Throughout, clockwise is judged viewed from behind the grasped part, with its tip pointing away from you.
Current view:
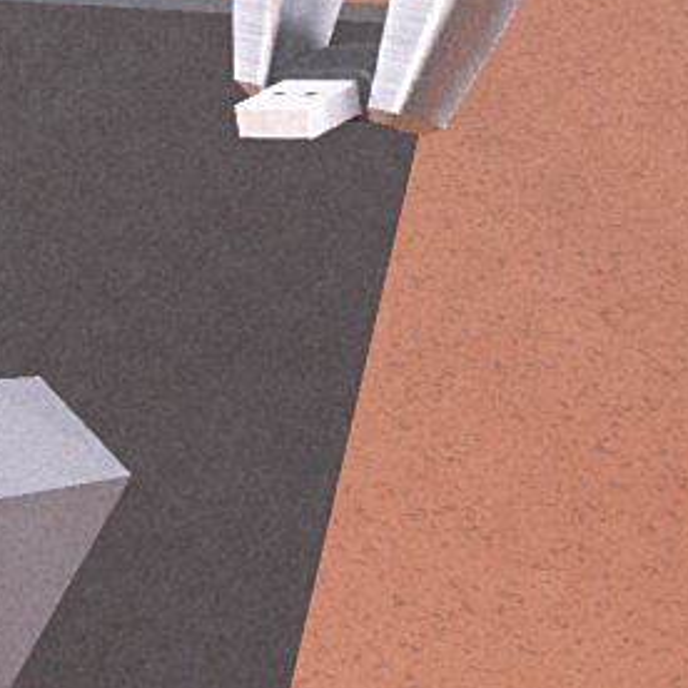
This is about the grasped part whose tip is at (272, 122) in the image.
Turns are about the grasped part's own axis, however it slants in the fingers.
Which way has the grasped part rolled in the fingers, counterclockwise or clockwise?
Clockwise
